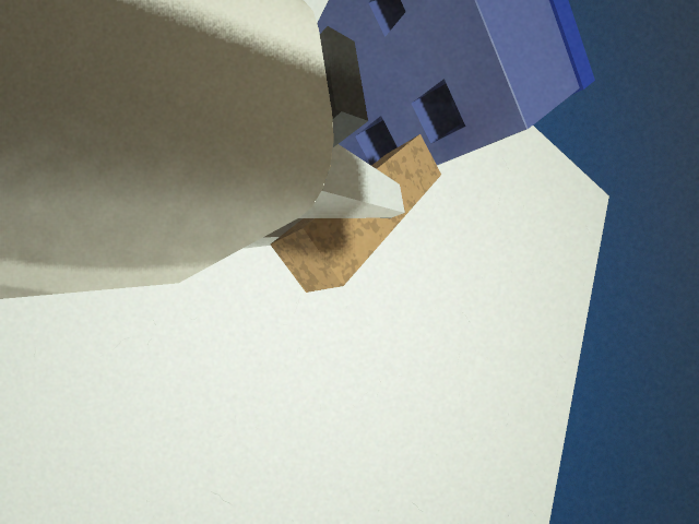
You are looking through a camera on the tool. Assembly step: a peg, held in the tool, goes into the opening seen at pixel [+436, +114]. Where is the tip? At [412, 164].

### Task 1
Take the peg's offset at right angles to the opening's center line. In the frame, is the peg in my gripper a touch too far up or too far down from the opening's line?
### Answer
down
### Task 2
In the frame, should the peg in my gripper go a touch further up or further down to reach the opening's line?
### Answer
up
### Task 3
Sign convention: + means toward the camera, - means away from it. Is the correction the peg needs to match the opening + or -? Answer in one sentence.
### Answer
The correction is +.
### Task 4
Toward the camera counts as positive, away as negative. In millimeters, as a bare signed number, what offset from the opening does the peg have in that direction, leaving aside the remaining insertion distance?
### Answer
-14.5
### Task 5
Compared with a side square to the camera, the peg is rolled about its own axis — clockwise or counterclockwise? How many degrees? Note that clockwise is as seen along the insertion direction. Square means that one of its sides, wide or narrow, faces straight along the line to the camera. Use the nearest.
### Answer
14° clockwise
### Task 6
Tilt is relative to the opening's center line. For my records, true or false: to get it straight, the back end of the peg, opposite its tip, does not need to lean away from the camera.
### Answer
False
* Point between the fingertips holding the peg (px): [368, 213]
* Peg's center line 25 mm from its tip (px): [389, 185]
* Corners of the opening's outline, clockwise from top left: [411, 103], [444, 78], [465, 126], [430, 143]
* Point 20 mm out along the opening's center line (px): [409, 131]
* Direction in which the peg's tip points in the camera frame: [0.56, -0.57, 0.61]
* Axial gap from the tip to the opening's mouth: 14.4 mm
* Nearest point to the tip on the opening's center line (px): [417, 126]
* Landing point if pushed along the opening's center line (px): [430, 151]
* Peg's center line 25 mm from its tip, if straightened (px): [378, 187]
